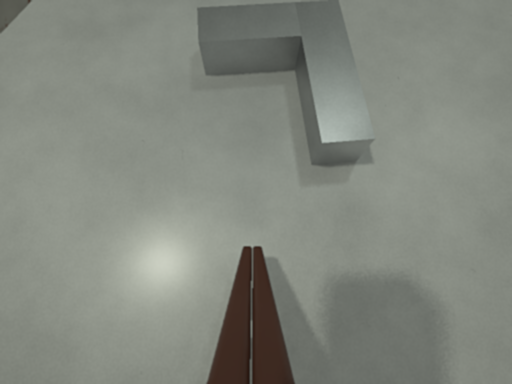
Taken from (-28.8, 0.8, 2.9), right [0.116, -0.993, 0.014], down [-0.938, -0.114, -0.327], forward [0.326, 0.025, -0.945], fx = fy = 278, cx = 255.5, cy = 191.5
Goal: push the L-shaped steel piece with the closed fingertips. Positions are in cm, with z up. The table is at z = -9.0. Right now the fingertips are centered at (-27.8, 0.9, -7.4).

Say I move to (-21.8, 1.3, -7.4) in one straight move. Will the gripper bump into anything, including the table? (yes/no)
no

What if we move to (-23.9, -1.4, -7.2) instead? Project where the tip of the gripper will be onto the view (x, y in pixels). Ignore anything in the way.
(322, 164)

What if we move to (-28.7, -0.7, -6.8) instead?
(296, 289)
